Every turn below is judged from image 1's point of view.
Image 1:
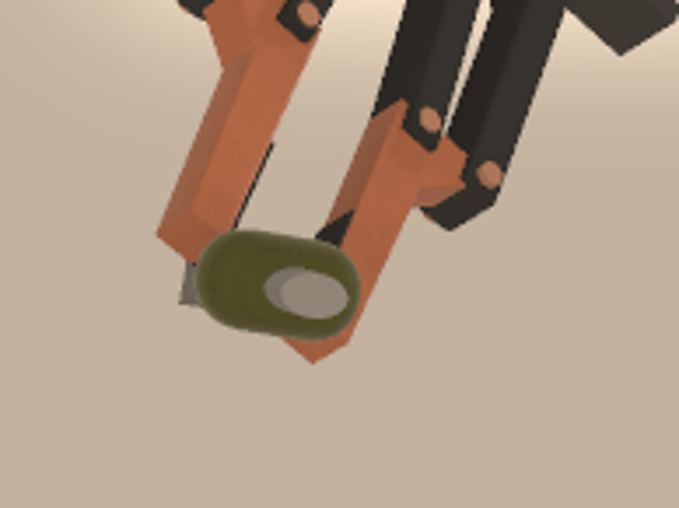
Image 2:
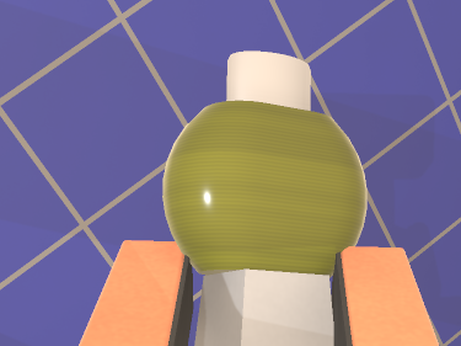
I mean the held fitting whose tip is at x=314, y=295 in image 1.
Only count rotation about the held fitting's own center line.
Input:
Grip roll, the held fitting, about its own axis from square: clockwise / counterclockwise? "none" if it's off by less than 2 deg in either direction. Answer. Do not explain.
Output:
Counterclockwise
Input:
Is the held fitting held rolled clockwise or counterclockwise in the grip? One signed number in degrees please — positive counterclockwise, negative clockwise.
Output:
+29
